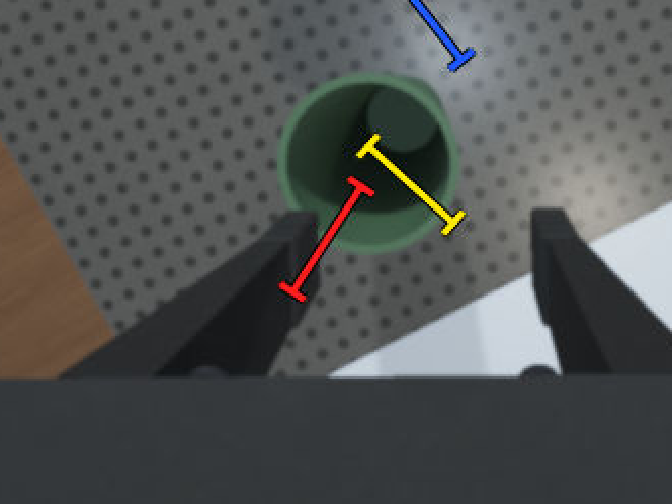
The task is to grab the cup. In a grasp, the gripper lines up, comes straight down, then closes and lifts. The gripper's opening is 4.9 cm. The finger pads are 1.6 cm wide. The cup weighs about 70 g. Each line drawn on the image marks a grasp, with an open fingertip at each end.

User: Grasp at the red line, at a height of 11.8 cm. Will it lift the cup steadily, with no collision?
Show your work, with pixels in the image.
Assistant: Open fingertips: [292, 292] and [361, 186]
Way in: clear.
Between the pads: nothing. They close 0.3 cm short of it.
Answer: No
